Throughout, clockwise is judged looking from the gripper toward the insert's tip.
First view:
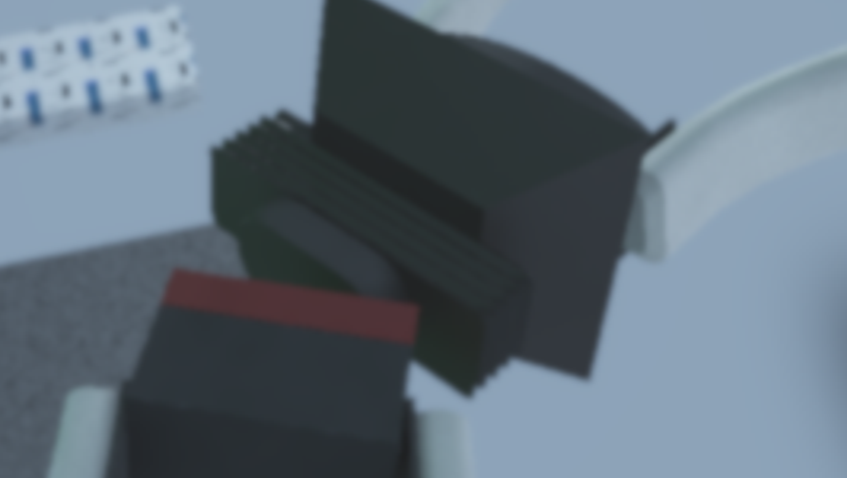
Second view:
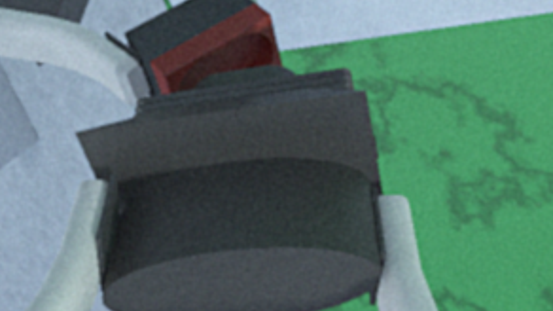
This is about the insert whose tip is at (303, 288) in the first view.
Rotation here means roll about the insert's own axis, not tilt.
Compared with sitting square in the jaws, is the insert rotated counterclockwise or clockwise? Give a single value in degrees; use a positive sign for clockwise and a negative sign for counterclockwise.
-14.4

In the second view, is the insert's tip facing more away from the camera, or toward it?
Away

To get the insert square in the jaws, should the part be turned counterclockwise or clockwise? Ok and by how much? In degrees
Clockwise, 14.4°
